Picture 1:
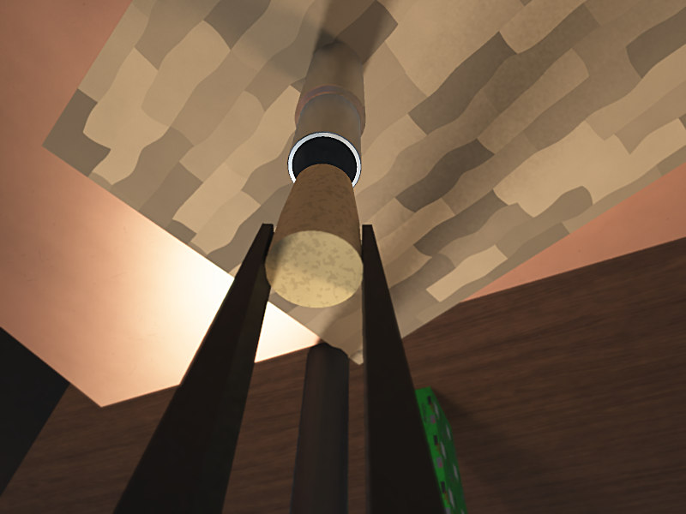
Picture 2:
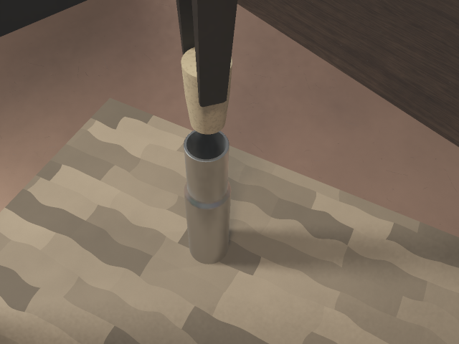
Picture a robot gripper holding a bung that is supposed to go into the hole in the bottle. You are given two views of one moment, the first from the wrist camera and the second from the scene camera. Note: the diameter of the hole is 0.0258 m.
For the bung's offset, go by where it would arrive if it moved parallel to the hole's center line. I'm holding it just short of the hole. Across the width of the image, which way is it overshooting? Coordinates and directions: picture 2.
To the right.
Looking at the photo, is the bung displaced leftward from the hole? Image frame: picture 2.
No
